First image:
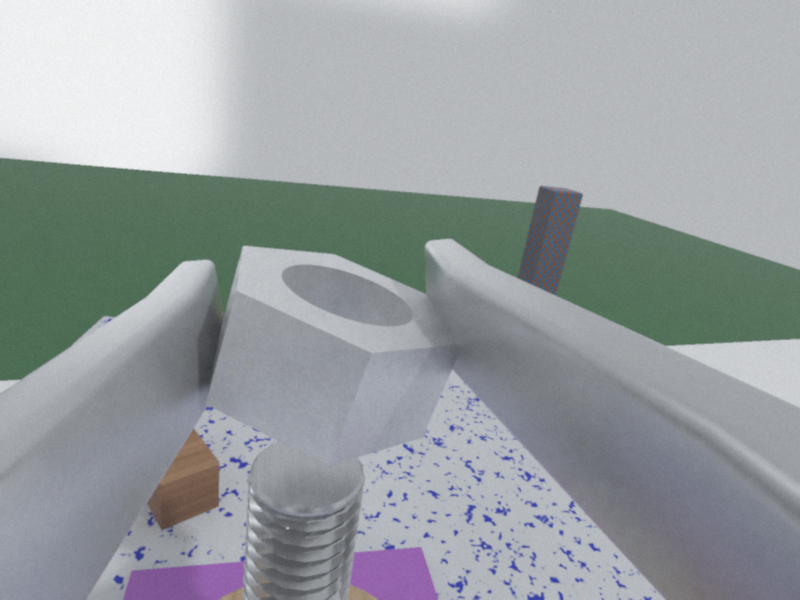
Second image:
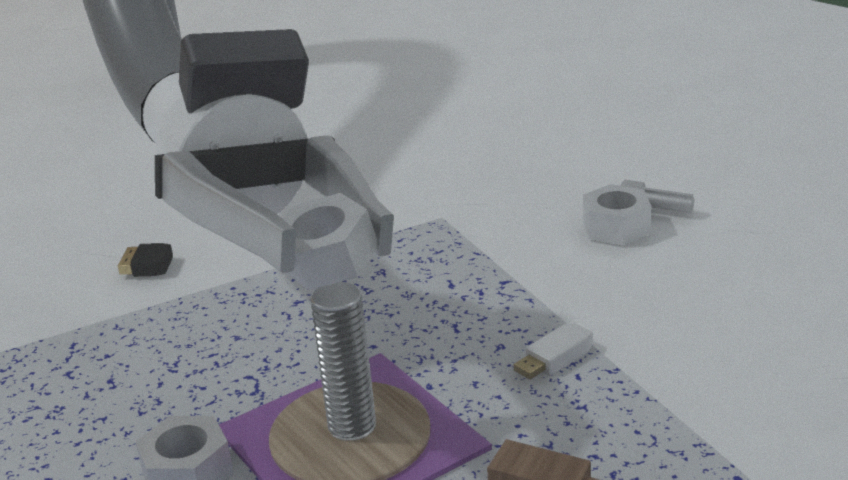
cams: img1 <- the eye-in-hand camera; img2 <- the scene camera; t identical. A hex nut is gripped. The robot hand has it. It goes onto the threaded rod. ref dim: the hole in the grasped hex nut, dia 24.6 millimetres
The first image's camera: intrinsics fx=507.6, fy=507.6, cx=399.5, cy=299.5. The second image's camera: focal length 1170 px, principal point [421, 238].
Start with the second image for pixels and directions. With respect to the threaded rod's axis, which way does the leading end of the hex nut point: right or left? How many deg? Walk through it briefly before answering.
Leading end at [331, 258]
20 mm back along its center line: [318, 223]
If it were straight, that would be at [326, 219]
The difference has a component of 8.7 px left
At about 2.29 px/mm, that's 8.7 / 2.29 = 3.8 mm
Its top leans asin(3.8 / 20) = 11° that way, so its leading end points right
=> 11° right
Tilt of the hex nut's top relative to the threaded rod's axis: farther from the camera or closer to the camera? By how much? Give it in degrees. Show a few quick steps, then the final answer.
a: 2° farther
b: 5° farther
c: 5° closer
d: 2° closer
Leading end at [331, 258]
20 mm back along its center line: [318, 223]
If it were straight, that would be at [326, 219]
The difference has a component of 1.8 px closer to the camera
At about 1.07 px/mm, that's 1.8 / 1.07 = 1.7 mm
Its top leans asin(1.7 / 20) = 5° that way, so its leading end points farther from the camera
=> c
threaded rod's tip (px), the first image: [308, 468]
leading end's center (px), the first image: [316, 388]
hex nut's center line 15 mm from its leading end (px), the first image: [340, 319]
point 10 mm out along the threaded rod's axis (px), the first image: [312, 427]
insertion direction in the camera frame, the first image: [-0.14, 0.92, 0.35]
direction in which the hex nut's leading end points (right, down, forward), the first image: [-0.34, 0.89, 0.30]
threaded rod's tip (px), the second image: [335, 294]
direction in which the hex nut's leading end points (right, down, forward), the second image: [0.25, 0.79, 0.57]
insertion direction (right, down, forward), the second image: [0.07, 0.87, 0.49]
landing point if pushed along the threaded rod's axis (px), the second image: [336, 294]
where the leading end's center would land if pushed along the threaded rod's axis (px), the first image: [308, 467]
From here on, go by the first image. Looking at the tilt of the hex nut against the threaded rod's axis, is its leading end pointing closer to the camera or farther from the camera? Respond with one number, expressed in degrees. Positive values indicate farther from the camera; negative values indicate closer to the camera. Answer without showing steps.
-1
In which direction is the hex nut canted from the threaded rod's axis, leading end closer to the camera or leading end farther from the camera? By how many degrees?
1° closer
